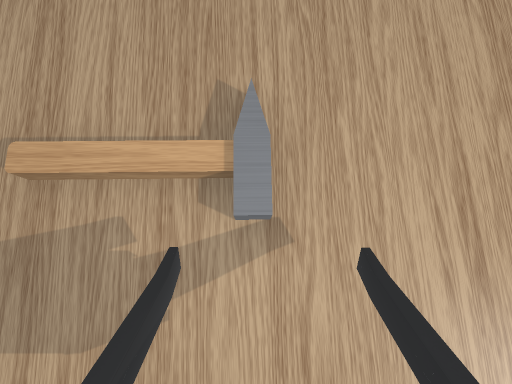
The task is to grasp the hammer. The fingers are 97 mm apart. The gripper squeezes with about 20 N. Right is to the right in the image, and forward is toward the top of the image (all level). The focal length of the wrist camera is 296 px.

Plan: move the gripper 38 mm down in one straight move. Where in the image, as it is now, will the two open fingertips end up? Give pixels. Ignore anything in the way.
(193, 257) and (338, 257)

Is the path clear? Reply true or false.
false

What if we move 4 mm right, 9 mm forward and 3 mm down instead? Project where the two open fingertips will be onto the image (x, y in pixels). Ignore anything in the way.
(189, 240) and (363, 241)

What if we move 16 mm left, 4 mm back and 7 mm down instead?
(154, 265) and (327, 265)

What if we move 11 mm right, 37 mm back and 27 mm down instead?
(204, 320) and (365, 320)

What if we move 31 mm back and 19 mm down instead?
(184, 312) and (351, 312)

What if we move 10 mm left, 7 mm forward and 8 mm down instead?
(166, 245) and (336, 246)

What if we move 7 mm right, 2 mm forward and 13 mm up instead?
(187, 253) and (381, 254)

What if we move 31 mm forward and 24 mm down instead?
(191, 208) and (342, 208)
